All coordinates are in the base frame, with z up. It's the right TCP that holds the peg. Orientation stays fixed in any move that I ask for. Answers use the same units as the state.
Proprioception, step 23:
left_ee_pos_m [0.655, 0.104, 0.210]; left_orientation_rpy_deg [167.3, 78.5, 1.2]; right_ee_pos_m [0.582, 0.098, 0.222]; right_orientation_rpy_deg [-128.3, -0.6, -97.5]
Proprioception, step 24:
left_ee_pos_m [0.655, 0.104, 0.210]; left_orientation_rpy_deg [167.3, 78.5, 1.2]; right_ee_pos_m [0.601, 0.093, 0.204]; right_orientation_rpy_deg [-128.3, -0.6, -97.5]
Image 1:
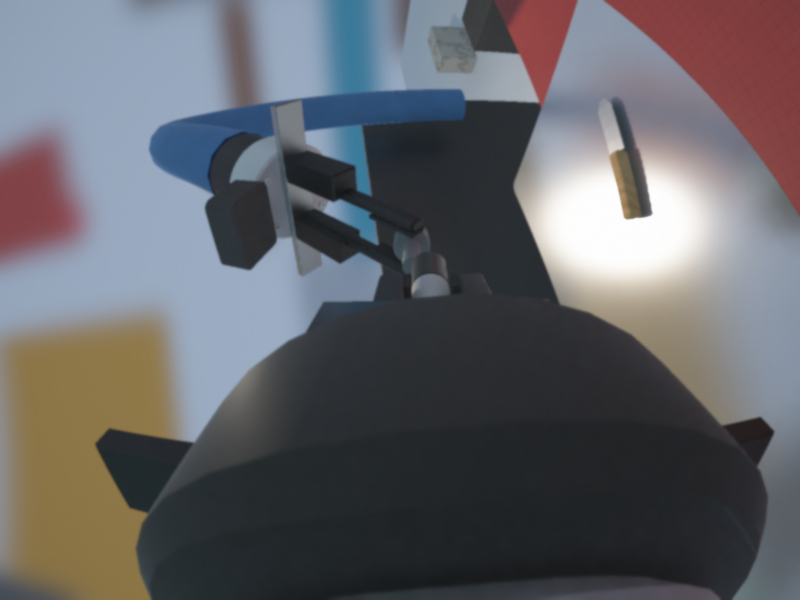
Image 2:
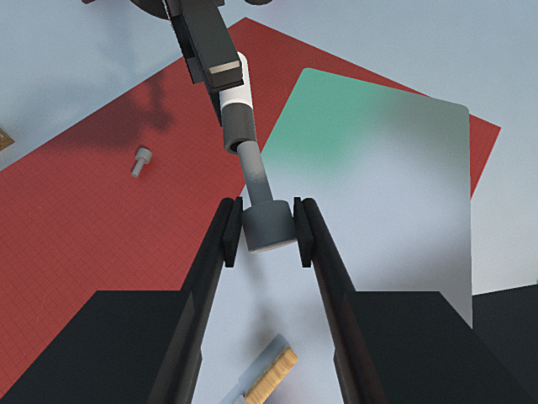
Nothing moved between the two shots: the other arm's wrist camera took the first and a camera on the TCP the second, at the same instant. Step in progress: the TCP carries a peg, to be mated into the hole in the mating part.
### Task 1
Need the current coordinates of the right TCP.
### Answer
[0.601, 0.093, 0.204]
